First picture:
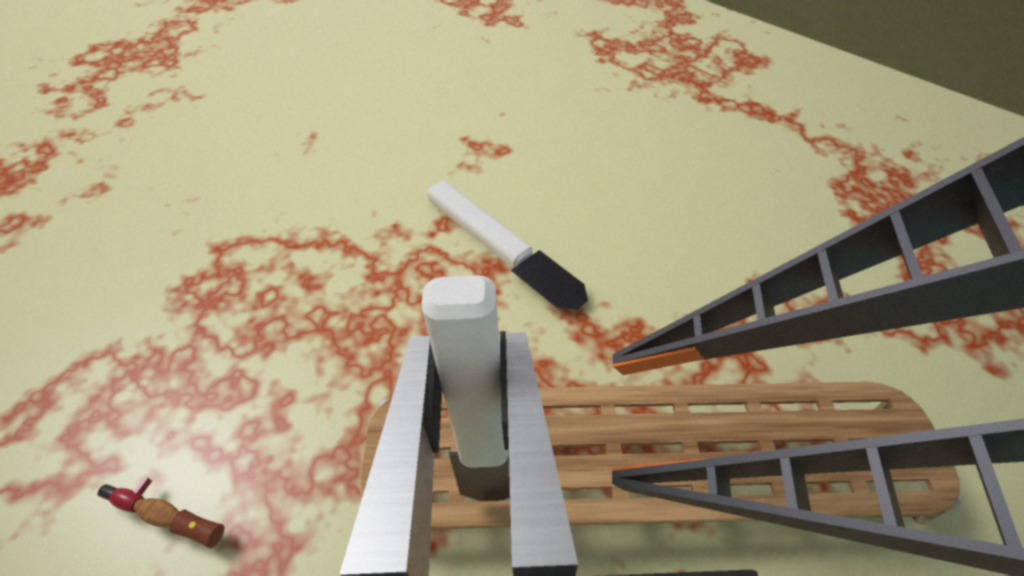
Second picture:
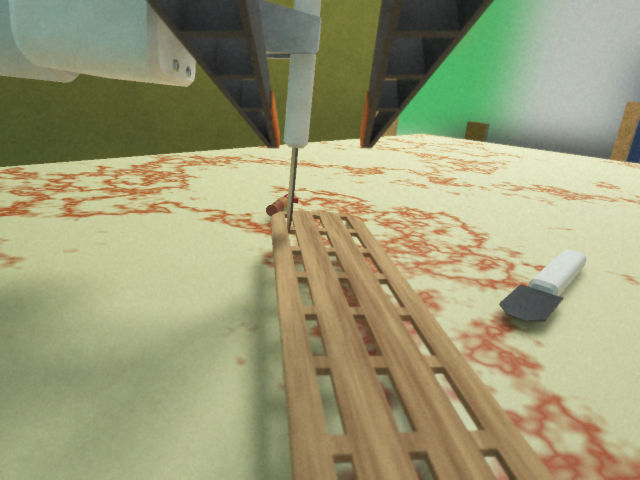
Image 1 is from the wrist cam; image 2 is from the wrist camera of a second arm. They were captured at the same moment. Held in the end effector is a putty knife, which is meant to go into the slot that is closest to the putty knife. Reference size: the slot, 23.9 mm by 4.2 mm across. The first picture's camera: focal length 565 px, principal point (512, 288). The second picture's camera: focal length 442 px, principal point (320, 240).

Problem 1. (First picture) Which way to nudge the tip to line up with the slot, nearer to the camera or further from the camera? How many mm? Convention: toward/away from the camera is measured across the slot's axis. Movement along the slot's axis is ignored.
Further, 2.7 mm
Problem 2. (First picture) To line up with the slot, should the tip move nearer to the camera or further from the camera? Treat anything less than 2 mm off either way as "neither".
Further
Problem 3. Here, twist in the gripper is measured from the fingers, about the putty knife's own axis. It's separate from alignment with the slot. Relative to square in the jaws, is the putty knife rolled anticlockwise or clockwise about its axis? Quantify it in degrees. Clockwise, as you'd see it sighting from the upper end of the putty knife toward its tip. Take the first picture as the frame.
0°
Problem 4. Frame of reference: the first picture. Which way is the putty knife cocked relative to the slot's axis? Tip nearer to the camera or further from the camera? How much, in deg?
Nearer, 1°
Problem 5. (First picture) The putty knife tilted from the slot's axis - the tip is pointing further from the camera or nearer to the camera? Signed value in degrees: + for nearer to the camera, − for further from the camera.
1
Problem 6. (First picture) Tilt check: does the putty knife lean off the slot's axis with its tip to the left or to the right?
Right
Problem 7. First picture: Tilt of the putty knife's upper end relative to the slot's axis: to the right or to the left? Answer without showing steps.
Left
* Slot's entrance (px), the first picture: (497, 495)
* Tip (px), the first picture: (492, 500)
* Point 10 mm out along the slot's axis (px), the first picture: (497, 485)
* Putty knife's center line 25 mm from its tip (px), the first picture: (487, 472)
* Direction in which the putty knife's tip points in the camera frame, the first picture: [0.03, 0.64, 0.77]
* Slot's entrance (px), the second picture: (293, 237)
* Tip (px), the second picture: (288, 230)
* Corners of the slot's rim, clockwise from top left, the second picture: (287, 229), (295, 230), (299, 246), (290, 246)
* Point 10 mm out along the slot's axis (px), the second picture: (294, 218)
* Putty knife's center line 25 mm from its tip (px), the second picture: (292, 179)
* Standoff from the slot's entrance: 3.1 mm
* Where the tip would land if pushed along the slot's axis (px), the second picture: (287, 236)
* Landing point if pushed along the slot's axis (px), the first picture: (492, 503)
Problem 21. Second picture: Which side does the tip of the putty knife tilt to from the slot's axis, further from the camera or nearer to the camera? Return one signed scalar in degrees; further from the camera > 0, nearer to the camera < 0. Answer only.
-3
